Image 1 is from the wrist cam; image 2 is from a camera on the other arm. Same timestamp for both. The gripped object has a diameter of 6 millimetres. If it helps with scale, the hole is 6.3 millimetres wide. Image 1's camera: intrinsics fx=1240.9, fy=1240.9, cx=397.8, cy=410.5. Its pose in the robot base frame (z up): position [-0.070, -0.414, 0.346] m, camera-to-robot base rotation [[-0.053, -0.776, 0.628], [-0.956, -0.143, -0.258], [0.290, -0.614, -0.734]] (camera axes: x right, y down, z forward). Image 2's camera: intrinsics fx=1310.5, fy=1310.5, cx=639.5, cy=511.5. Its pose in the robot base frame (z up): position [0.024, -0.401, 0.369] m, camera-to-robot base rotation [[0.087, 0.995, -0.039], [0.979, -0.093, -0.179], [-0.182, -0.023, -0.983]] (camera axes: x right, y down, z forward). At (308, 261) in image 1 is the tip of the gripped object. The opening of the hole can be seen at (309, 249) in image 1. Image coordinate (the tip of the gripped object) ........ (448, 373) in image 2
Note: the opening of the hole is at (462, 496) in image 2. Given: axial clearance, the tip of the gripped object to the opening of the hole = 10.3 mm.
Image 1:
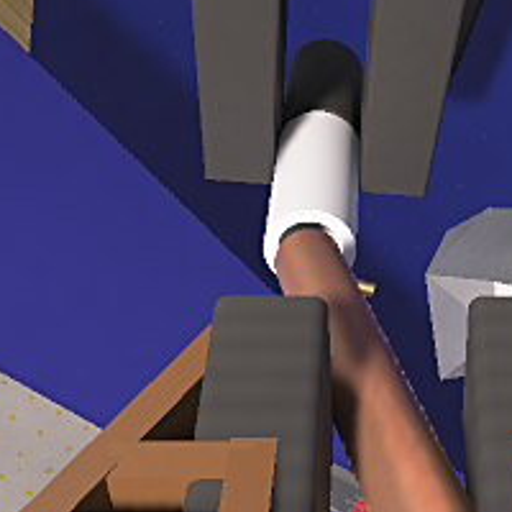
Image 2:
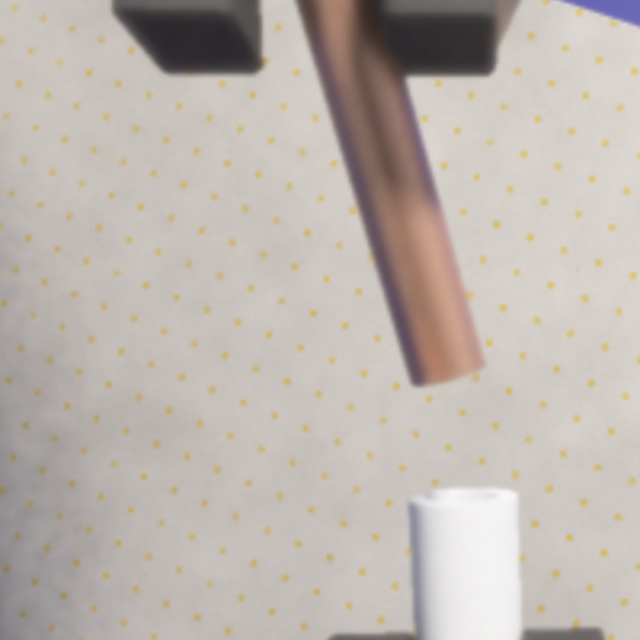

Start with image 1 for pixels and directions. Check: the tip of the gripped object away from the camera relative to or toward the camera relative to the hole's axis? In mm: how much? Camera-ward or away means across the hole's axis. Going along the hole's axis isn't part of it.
toward, 5.4 mm
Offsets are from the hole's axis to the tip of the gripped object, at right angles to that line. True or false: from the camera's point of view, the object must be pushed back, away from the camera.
True
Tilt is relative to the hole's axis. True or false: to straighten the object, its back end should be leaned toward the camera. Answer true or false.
false
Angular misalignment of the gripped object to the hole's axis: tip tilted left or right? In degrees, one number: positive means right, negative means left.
-12
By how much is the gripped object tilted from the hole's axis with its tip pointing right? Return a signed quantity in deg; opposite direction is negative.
-12
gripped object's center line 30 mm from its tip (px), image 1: (387, 437)
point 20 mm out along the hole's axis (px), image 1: (298, 378)
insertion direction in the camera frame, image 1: [-0.01, -0.64, 0.77]
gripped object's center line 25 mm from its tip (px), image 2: (350, 36)
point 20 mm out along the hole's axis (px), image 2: (452, 248)
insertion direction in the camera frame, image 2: [0.02, 0.99, 0.15]
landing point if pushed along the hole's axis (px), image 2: (453, 506)
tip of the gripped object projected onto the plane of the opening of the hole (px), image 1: (313, 201)
